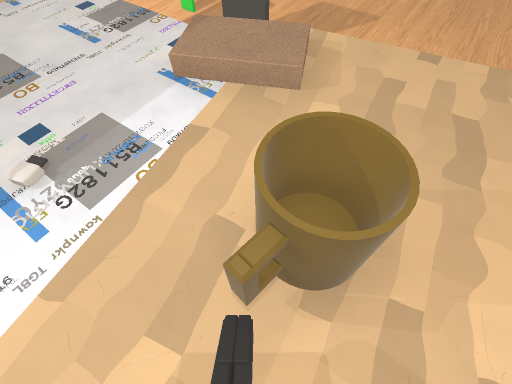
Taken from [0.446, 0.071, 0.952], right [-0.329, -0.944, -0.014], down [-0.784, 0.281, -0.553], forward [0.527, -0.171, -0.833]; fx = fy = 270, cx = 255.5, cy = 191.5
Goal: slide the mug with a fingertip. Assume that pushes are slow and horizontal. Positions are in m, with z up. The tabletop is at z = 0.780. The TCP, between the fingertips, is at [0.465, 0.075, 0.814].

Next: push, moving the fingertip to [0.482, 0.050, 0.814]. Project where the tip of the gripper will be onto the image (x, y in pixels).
[274, 275]

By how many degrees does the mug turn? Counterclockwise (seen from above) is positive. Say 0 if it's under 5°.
0

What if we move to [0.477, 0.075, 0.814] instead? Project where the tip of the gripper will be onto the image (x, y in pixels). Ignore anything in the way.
[231, 303]

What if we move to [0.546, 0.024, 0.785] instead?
[275, 194]
